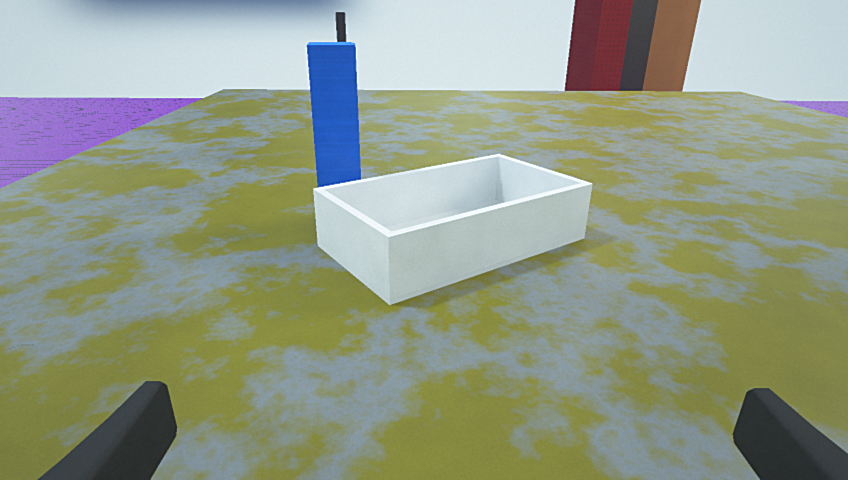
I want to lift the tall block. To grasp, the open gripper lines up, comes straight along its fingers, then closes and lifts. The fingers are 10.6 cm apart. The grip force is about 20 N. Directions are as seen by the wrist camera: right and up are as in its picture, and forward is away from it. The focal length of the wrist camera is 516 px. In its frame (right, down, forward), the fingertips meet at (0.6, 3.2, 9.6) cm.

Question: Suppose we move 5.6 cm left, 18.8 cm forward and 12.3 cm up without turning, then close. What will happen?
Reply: It's held firmly, and lifts cleanly.
